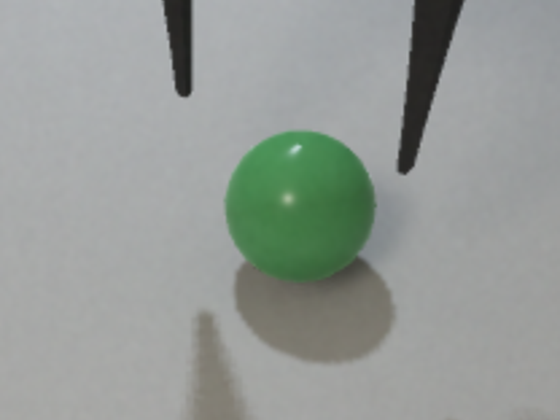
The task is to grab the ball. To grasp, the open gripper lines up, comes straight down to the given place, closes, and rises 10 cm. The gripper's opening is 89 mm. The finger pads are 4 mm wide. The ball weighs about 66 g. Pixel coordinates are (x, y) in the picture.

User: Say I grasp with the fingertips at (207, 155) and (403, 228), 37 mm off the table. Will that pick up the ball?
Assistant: Yes
